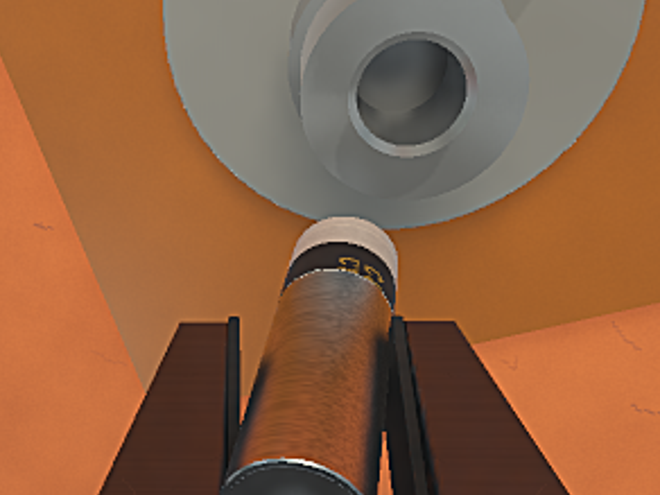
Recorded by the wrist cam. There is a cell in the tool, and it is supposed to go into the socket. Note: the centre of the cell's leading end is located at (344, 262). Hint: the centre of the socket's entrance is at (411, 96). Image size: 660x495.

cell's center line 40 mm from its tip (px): (308, 450)
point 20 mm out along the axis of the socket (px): (430, 137)
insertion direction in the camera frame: [0.15, -0.46, 0.88]
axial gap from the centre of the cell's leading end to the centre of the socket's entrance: 13.8 mm
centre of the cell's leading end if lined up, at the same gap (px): (423, 123)
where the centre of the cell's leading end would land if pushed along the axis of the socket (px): (340, 224)
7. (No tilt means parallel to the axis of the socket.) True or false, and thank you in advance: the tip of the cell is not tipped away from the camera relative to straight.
True
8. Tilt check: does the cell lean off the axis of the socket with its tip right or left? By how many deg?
right, 8°
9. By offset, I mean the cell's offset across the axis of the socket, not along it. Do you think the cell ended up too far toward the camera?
No
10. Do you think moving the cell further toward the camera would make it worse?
No
